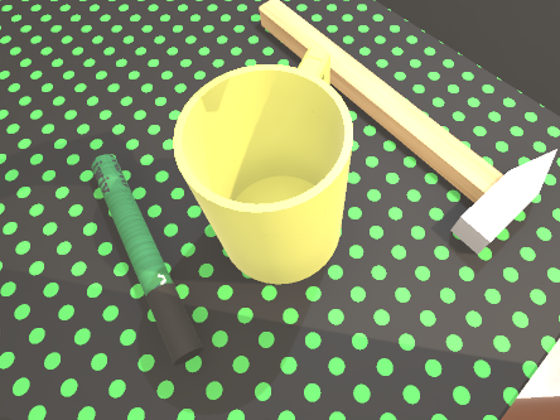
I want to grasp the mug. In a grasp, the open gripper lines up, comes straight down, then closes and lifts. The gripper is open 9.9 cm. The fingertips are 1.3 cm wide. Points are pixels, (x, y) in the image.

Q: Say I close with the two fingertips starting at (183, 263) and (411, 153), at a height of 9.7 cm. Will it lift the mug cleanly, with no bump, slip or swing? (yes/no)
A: no
